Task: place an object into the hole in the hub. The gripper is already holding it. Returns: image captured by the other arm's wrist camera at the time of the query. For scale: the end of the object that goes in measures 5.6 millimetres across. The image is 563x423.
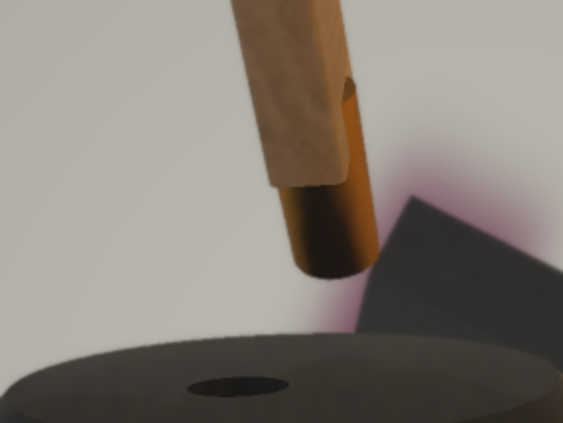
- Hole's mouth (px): [238, 386]
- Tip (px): [337, 255]
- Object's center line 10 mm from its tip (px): [309, 105]
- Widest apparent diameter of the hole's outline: 102 px
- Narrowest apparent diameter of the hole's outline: 20 px
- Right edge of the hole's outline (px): [289, 384]
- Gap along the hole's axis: 7.1 mm
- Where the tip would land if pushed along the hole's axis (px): [341, 364]
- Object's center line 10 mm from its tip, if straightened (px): [330, 89]

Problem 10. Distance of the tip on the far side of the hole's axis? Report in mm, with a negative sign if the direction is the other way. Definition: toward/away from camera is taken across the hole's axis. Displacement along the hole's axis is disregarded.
+6.0

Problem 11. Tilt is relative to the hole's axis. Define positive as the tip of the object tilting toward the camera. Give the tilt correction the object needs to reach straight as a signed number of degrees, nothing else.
28

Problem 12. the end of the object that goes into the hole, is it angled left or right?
right

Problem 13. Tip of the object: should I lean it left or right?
Left.
